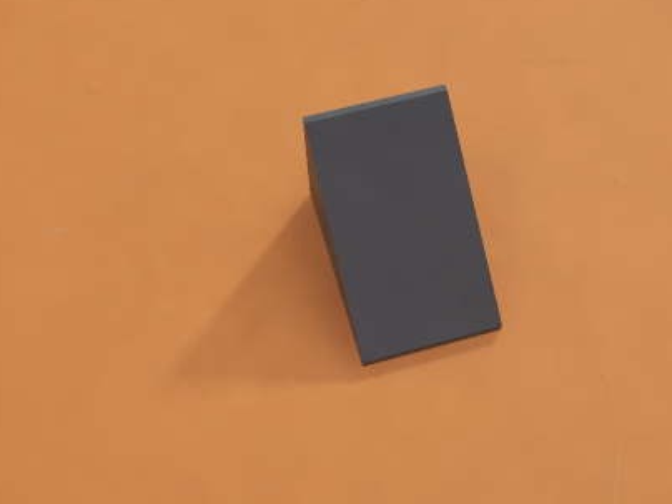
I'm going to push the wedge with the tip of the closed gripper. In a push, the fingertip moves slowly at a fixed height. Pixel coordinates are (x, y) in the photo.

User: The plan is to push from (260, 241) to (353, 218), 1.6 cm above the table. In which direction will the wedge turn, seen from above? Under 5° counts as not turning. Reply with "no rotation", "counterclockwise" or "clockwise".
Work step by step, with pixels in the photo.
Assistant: In the photo, it goes mostly right.
The center of mass is at (394, 211). Projected to the push's height, it's at (394, 206).
The push's line passes through the center of mass.
Pushing right, through the center of mass, slides it with almost no turn.
Answer: no rotation
